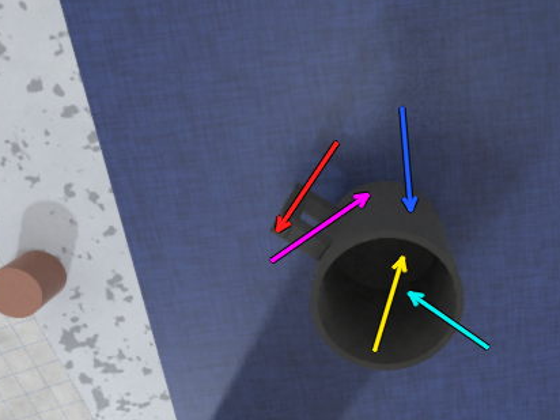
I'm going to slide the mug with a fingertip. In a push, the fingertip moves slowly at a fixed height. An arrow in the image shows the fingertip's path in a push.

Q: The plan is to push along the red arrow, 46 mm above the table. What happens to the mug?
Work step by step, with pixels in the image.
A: The push goes from (336, 143) to (278, 229).
In the image, it goes mostly down.
The center of mass is at (376, 255). Projected to the push's height, it's at (376, 261).
The push's line passes left of the center of mass.
Pushing down, left of the center of mass, turns it counterclockwise.
Answer: It slides, and turns counterclockwise by about 30° (seen from above).
